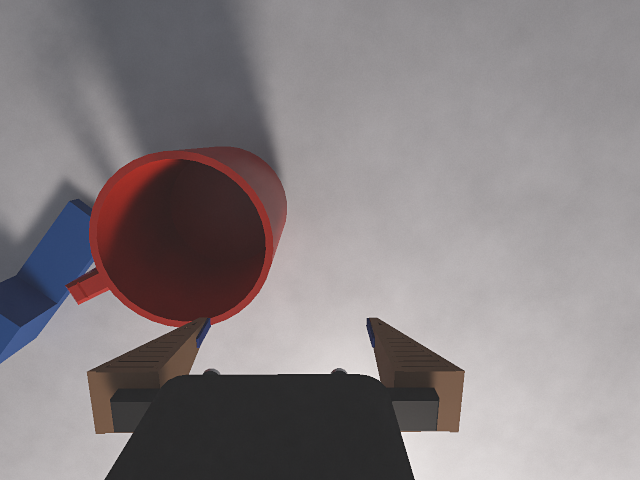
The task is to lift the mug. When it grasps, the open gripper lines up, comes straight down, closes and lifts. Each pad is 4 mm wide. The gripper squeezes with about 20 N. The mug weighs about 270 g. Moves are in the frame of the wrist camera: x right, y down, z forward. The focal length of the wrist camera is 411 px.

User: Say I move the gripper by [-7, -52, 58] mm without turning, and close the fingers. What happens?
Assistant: It's held firmly, and lifts cleanly.

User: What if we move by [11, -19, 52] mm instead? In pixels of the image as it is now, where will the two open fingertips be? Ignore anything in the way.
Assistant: [257, 266] and [376, 266]

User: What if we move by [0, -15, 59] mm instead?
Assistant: [239, 274] and [354, 274]
